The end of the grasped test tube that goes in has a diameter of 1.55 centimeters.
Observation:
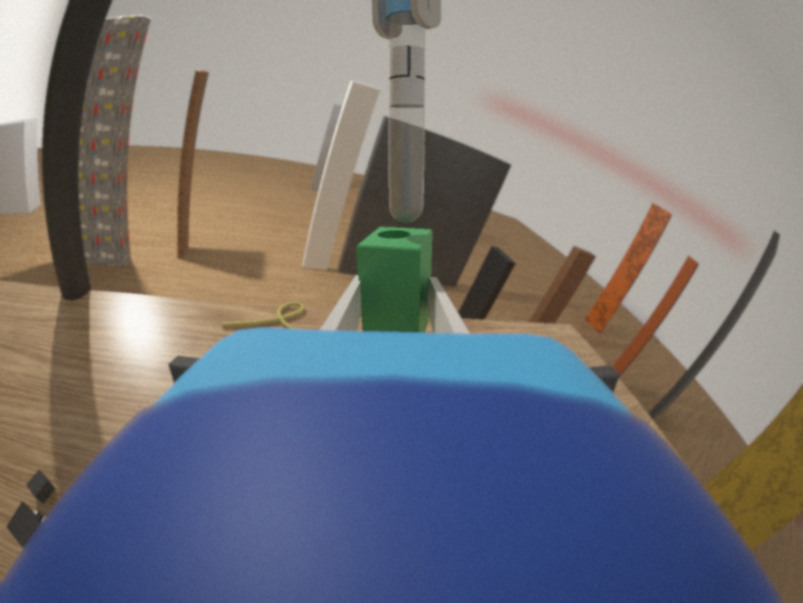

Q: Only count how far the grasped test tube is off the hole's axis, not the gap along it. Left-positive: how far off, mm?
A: -5.6 mm
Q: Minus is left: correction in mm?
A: -5.6 mm
